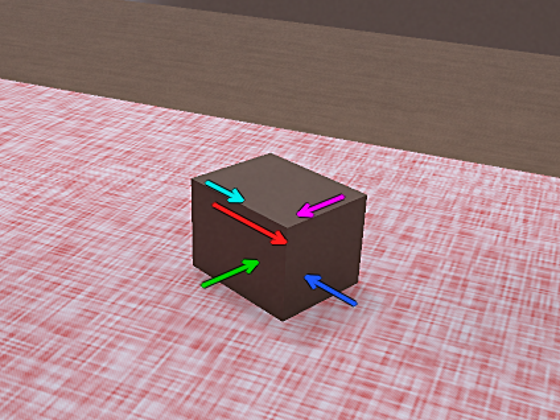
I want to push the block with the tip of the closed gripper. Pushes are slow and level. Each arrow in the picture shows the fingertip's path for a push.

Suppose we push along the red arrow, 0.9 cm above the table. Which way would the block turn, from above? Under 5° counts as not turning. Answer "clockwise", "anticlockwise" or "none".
clockwise
